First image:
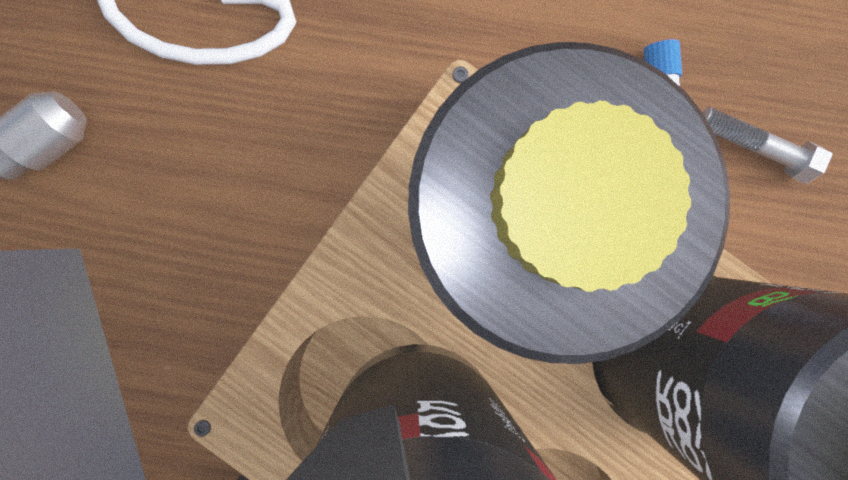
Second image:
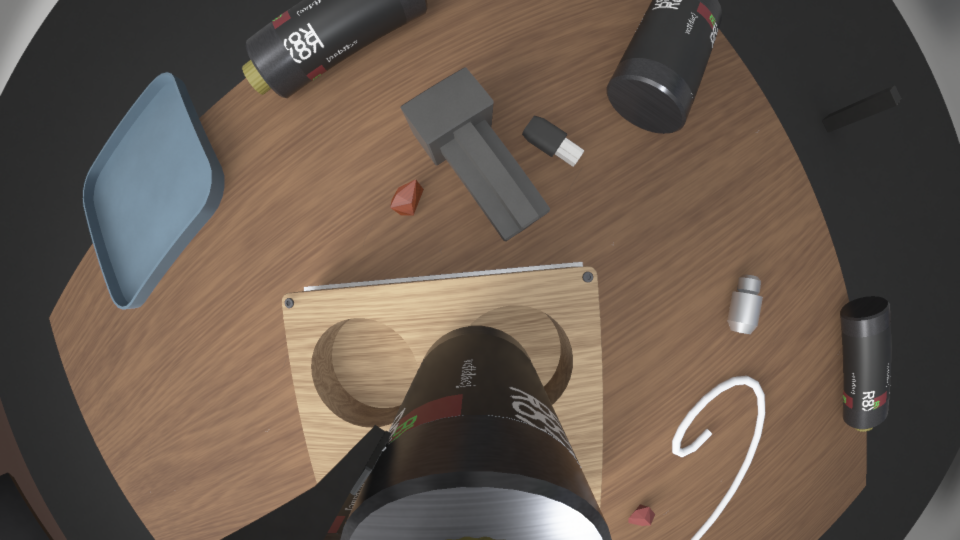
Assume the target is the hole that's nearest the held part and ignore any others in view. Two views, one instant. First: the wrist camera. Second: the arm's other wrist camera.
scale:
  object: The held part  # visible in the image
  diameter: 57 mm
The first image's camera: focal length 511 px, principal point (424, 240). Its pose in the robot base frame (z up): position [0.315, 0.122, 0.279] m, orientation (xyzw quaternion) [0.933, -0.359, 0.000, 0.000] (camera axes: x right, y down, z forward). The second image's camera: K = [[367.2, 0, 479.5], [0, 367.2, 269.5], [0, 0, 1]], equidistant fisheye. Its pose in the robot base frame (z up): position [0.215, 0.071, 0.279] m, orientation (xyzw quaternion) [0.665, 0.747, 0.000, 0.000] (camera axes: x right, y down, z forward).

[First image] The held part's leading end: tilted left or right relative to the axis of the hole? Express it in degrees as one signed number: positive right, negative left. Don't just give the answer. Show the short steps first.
Leading end at (417, 426)
30 mm back along its center line: (420, 458)
If it were straight, that would be at (416, 464)
The difference has a component of 2.7 px right
At about 3.48 px/mm, that's 2.7 / 3.48 = 0.8 mm
Its rear end leans asin(0.8 / 30) = 2° that way, so its leading end points left
Answer: -2
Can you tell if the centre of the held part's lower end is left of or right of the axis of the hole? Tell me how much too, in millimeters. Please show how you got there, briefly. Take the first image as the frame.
Leading end at (417, 426), hole at (364, 402)
Gap along the axis ≈ 2.9 mm
Pushed straight in, it lands at (417, 423)
Its miss has a component of 56.3 px right
Scale that way ≈ 2.84 px/mm
Offset = 56.3 / 2.84 = 19.8 mm
Answer: 19.8 mm right
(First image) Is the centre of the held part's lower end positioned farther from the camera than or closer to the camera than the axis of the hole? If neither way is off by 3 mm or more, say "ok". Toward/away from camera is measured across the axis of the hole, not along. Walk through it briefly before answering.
The first image: leading end at (417, 426), hole at (364, 402)
The second image: leading end at (476, 380), hole at (514, 364)
Let g be the gap along the axis, d the offset away from the first image's camera, and s the offset to the right in the first image
s ≈ 19.8 mm
In the first image it looks 1.3 mm out along the axis: 0.32 g + 0.93 d - 0.15 s = 1.3
In the second image it looks 0.8 mm out along the axis: 0.27 g - 0.95 d + 0.18 s = 0.8
Solving: g = 2.7 mm, d = 3.7 mm
Answer: Farther
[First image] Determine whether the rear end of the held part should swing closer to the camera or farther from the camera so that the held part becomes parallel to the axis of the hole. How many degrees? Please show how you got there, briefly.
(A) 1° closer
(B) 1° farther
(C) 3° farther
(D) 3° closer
If it were straight, the held part would be seen about 20° from end-on
It's seen about 17° from end-on
Its rear end leans 20 - 17 = 3° closer to the camera, so its leading end points farther from the camera
Answer: C
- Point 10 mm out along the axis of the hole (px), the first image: (361, 411)
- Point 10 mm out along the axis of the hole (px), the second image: (516, 370)
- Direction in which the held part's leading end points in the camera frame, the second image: [-0.01, -0.06, 1.00]
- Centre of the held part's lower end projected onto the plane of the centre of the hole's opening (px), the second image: (476, 378)
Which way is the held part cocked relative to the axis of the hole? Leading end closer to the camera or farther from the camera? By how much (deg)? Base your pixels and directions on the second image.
4° closer
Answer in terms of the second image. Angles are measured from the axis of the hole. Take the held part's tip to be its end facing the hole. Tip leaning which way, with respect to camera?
Toward the camera.
